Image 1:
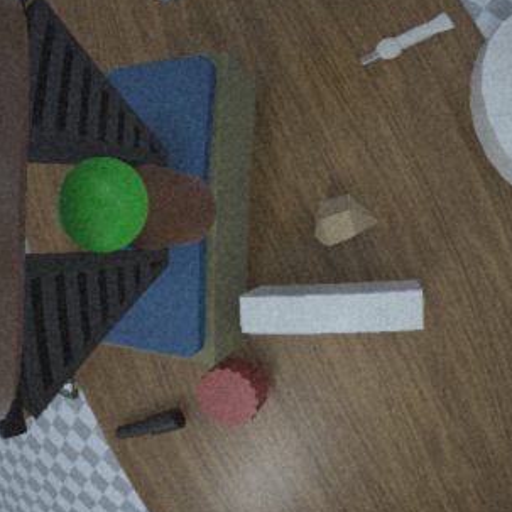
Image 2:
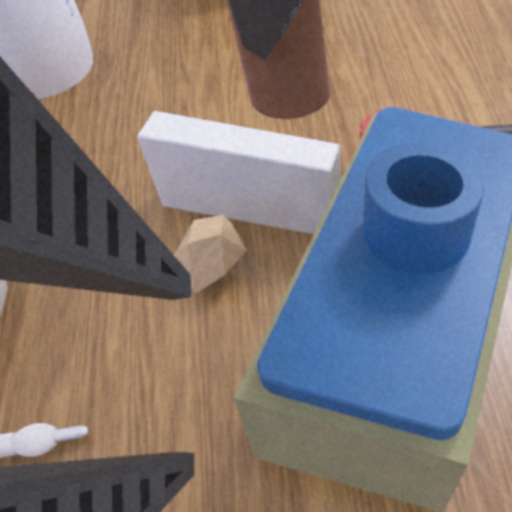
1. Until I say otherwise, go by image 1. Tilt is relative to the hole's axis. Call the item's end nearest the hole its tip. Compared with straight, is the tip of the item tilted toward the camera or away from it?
The tip is tilted 6.5° away from the camera.
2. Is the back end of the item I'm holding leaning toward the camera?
Yes.
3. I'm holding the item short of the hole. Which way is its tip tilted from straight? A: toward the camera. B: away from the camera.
B
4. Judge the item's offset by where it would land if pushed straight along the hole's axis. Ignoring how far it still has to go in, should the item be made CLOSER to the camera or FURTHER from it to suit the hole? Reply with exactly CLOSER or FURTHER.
FURTHER
